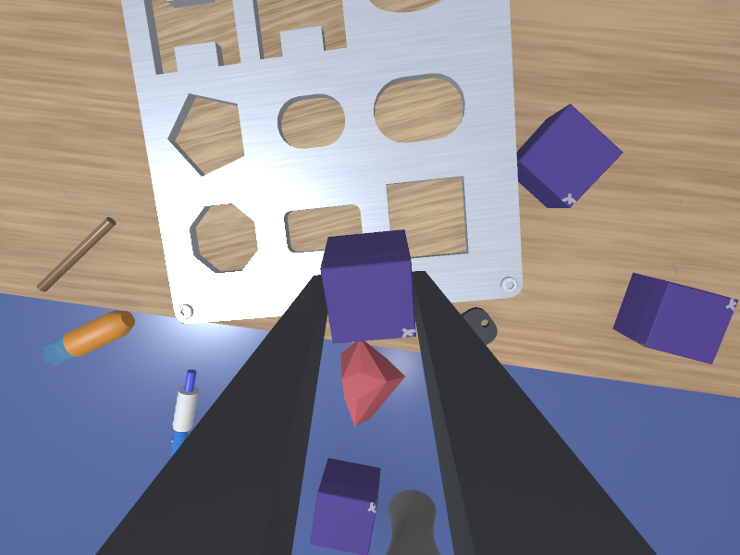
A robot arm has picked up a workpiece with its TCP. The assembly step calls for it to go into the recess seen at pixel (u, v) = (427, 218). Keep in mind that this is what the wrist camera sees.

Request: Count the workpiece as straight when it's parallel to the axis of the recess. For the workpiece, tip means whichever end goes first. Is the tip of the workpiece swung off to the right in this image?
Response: No.
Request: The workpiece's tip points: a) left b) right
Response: a
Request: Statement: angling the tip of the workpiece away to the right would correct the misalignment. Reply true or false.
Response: true
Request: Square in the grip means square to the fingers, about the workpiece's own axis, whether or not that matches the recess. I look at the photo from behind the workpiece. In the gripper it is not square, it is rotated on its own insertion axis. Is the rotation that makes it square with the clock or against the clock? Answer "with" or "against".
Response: with
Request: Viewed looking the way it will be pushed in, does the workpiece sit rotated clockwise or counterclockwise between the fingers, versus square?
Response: counterclockwise
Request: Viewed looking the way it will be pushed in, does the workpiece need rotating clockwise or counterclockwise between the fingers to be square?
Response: clockwise
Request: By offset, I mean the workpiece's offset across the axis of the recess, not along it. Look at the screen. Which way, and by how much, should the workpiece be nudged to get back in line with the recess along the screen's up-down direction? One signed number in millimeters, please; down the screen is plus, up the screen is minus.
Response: -19 mm
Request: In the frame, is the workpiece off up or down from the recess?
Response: down
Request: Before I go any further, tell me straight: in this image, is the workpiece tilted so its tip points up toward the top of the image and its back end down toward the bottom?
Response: Yes
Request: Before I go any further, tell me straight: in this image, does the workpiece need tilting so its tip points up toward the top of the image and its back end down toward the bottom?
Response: No
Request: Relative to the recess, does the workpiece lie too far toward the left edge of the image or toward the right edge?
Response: It lies too far toward the left edge.
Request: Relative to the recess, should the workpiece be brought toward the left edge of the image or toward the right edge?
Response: It should be brought toward the right edge.
